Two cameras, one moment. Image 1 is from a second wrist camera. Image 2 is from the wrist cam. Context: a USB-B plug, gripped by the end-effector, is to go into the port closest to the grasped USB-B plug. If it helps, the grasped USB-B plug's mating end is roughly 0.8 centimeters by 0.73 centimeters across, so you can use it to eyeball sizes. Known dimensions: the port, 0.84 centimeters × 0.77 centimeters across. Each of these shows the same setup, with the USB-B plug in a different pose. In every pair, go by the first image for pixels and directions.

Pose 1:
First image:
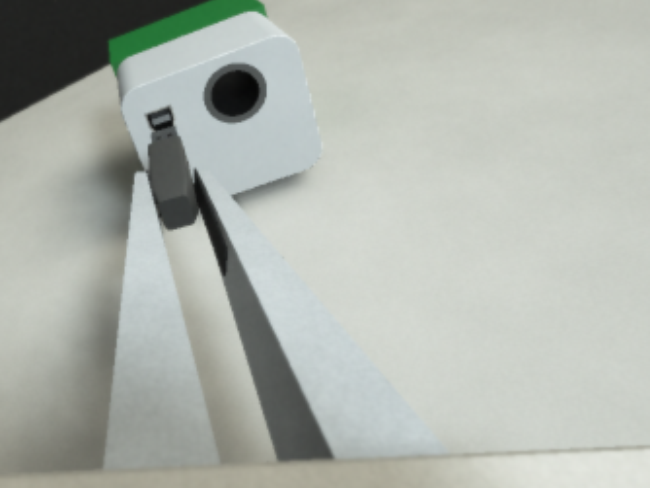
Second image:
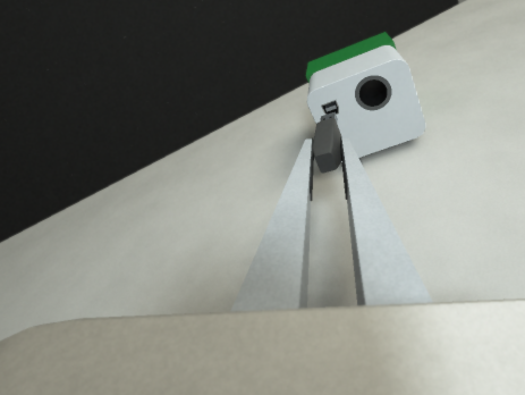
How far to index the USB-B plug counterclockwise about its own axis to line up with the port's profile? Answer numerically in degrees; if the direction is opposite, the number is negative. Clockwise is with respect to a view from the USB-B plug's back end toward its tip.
2
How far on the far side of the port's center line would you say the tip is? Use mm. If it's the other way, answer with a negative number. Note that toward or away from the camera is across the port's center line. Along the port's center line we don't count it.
-2.1
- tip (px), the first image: (166,138)

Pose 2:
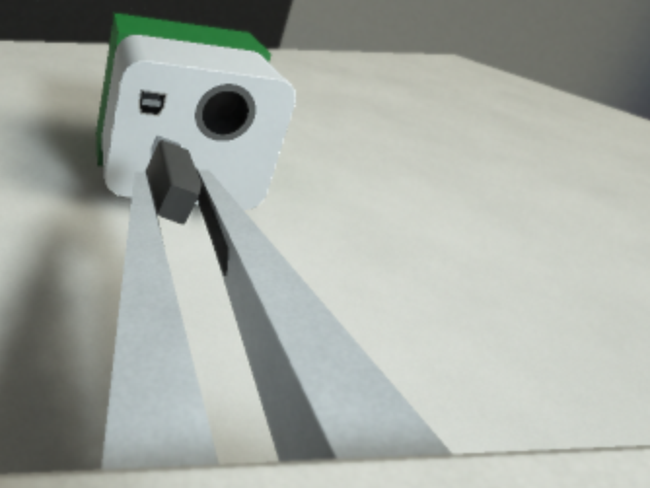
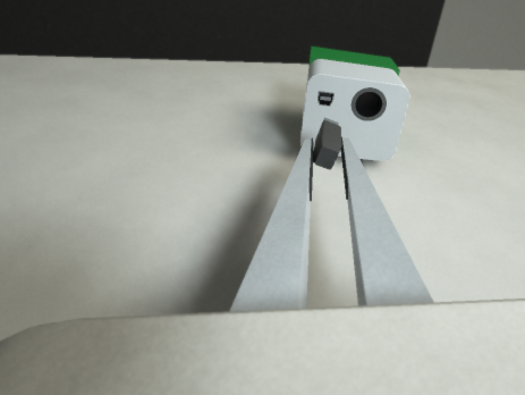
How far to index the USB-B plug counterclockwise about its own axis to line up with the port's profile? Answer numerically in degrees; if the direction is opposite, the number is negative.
13
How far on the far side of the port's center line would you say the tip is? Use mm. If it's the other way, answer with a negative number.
6.8
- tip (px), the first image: (163,149)

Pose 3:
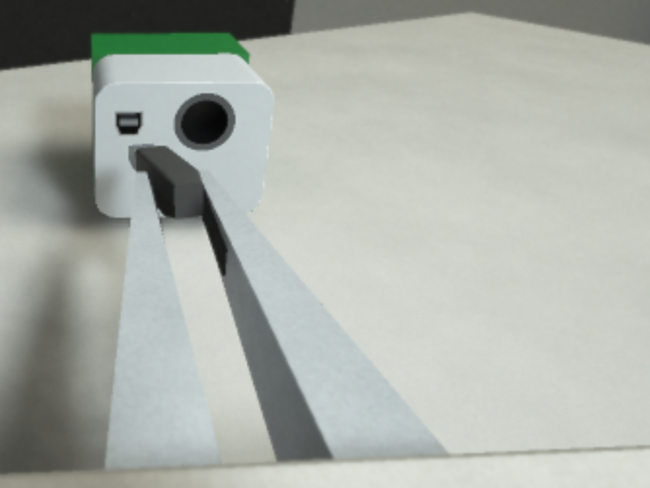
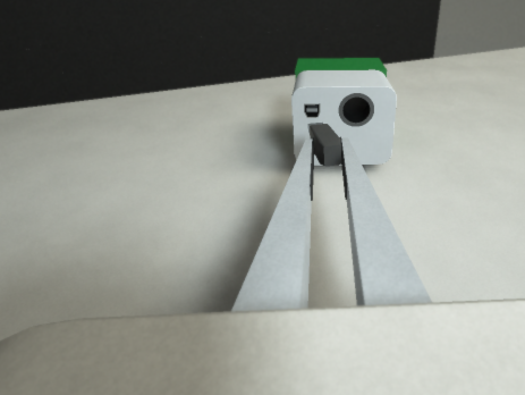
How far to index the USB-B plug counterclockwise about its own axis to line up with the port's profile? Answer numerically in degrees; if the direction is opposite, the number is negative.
-1
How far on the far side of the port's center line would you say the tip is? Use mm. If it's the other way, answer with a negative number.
2.8
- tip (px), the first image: (140,155)

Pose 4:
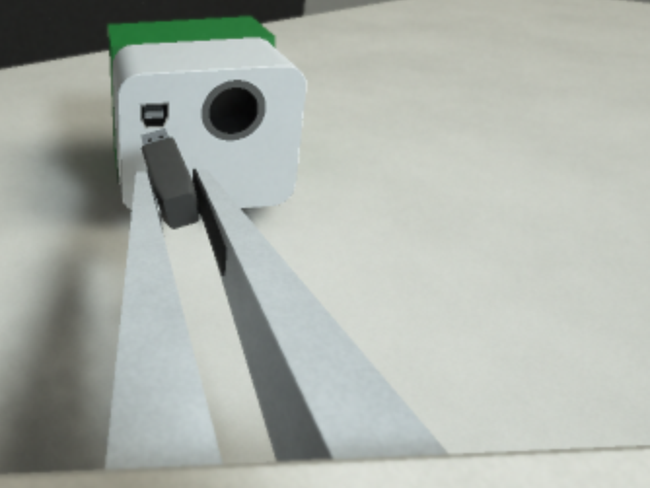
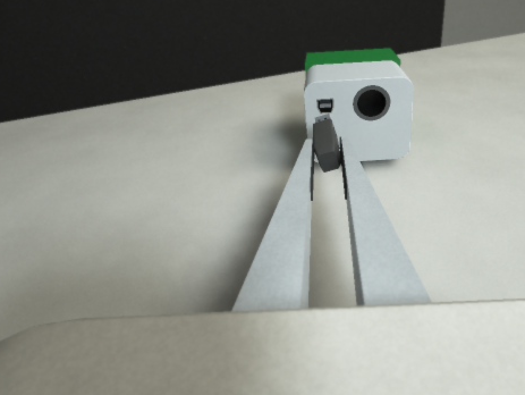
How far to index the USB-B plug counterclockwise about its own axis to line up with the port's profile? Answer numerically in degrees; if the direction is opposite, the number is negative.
-14
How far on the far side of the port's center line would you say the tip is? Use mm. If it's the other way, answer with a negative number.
2.9
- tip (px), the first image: (155,141)

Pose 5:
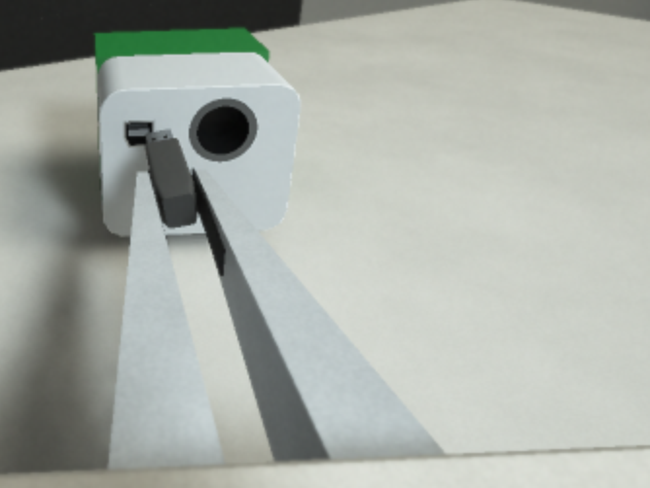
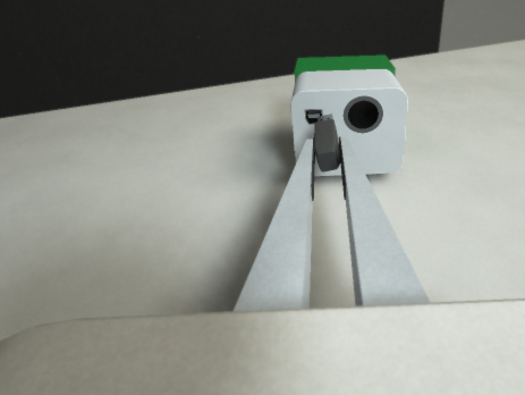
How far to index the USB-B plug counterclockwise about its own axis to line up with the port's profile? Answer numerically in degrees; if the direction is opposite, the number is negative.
-10
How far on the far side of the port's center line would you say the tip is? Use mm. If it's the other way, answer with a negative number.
4.1
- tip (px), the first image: (159,141)
